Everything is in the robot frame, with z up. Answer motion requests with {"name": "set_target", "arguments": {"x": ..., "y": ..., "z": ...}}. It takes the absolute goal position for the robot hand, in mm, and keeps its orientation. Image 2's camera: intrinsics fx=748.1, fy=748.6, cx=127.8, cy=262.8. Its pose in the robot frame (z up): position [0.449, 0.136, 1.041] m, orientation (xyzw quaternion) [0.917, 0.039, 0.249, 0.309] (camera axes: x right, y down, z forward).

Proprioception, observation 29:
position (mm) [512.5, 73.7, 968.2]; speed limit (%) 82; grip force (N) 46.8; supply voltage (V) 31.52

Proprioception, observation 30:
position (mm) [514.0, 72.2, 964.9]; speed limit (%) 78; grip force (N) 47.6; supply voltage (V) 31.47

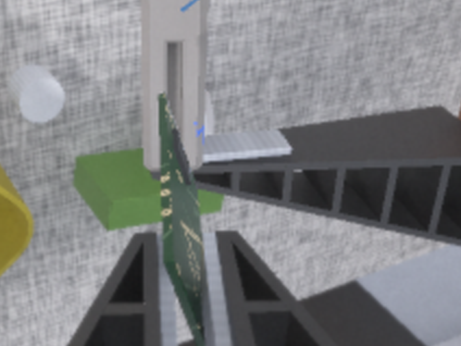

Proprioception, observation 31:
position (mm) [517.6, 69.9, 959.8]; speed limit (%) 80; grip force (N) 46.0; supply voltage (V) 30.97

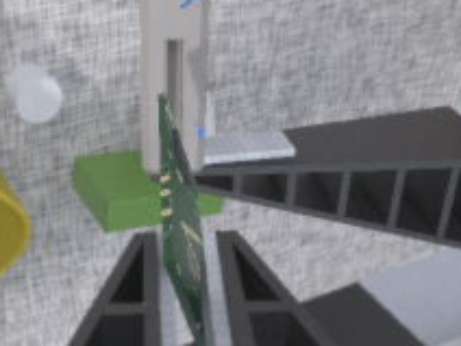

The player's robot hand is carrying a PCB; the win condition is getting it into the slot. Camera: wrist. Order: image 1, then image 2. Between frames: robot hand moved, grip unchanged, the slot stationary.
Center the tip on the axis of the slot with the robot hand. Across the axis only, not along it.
{"name": "set_target", "arguments": {"x": 516.4, "y": 74.5, "z": 959.2}}
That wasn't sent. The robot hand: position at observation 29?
[512.5, 73.7, 968.2]
